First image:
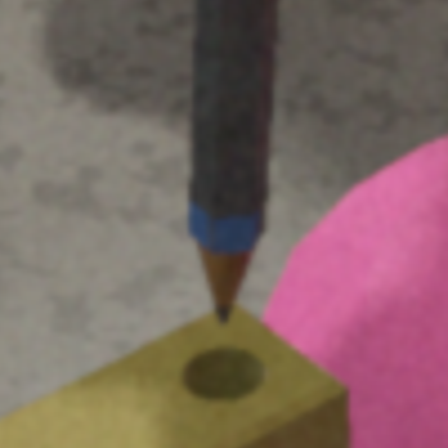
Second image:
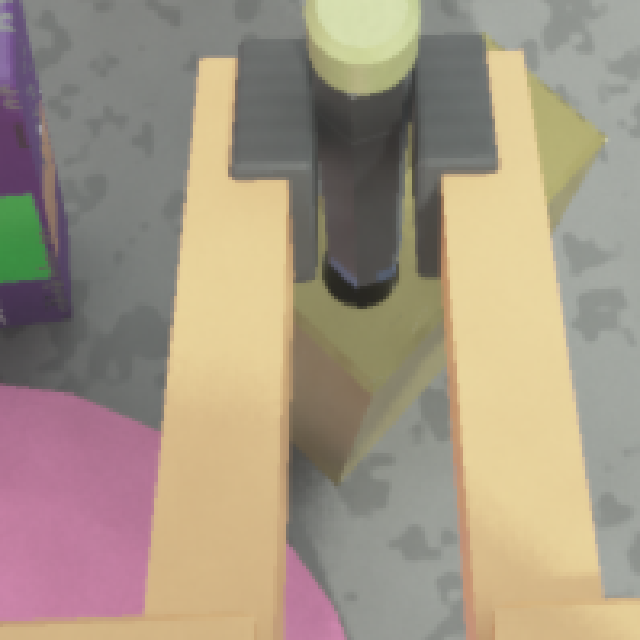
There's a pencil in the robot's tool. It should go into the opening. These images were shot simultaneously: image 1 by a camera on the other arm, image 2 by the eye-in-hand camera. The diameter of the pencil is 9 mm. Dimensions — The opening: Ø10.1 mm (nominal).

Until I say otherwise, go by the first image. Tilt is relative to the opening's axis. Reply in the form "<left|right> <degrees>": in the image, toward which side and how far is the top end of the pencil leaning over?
right 6
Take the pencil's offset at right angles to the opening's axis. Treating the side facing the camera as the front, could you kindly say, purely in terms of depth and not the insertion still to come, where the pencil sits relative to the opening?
Behind it
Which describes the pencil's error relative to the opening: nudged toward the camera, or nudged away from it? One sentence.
It's nudged away from the camera.
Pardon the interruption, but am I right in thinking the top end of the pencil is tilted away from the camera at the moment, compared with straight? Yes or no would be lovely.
Yes
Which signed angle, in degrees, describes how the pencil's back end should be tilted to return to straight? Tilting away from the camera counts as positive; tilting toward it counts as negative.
-2°
